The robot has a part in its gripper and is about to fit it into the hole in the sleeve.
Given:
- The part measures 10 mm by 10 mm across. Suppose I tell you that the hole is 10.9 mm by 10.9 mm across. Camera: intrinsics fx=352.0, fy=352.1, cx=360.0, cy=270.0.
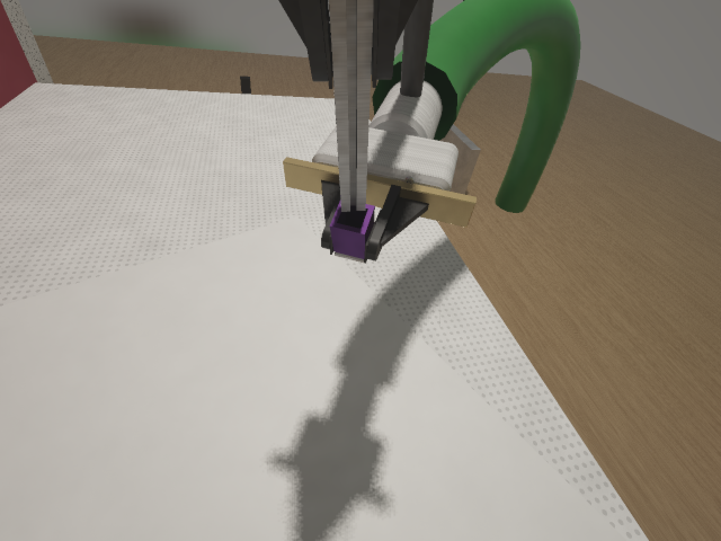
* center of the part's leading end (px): [352, 201]
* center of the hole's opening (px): [352, 215]
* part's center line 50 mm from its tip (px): [351, 93]
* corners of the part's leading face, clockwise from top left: [340, 193], [363, 191], [365, 210], [341, 211]
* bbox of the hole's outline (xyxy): [336, 203, 368, 228]
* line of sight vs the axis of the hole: 37 deg
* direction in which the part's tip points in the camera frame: [-0.01, 0.46, 0.89]
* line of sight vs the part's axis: 39 deg
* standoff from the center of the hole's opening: 5.0 mm
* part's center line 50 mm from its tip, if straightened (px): [345, 92]
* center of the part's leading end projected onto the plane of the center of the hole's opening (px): [353, 209]
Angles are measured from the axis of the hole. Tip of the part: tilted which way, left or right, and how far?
2° to the left
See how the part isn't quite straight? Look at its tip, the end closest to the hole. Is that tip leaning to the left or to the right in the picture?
Left
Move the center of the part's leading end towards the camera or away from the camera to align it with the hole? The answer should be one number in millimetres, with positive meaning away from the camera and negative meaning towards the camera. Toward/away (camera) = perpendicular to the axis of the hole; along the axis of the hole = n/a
-3.6
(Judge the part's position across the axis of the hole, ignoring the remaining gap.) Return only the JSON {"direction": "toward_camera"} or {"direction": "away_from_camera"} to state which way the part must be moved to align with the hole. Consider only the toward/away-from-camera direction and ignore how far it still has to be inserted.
{"direction": "toward_camera"}
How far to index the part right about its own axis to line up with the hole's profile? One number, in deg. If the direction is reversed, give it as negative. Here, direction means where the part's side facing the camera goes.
-22
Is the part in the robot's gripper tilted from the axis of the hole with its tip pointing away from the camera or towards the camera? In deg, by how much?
away, 1 deg
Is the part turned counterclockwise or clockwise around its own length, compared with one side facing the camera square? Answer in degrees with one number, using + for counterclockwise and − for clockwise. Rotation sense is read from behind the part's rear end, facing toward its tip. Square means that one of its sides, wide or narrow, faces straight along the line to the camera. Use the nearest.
4
